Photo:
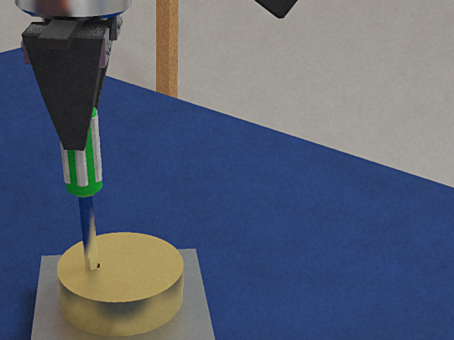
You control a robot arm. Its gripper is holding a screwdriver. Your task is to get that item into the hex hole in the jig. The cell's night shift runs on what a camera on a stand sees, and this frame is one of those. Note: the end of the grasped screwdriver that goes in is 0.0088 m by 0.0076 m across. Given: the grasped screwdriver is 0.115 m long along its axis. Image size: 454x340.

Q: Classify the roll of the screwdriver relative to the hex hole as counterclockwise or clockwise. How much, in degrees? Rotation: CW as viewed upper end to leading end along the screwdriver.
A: Hard to tell from this view: somewhere between 18° clockwise and 14° counterclockwise. A closer look or another angle would help.

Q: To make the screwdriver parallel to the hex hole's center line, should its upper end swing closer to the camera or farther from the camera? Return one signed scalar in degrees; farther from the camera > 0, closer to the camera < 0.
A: +1

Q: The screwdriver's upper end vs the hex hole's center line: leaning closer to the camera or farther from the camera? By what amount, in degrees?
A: 1° closer

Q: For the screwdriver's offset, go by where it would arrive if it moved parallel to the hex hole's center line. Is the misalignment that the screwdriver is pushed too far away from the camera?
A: No

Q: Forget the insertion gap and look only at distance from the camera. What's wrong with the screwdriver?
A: Too close to the camera.

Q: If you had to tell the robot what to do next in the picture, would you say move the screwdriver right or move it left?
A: I'd say move it right.

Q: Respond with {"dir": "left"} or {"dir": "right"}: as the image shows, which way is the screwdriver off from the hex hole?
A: {"dir": "left"}
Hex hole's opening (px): (93,265)
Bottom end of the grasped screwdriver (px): (91,267)
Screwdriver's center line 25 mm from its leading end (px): (88,235)
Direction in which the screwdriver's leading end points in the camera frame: [-0.02, 0.88, 0.47]
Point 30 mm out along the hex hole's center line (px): (91,226)

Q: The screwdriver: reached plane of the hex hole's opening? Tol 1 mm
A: Yes
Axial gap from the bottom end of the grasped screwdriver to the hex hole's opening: 0.3 mm
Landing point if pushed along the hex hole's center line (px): (91,267)
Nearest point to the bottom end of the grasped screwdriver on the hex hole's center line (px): (93,265)
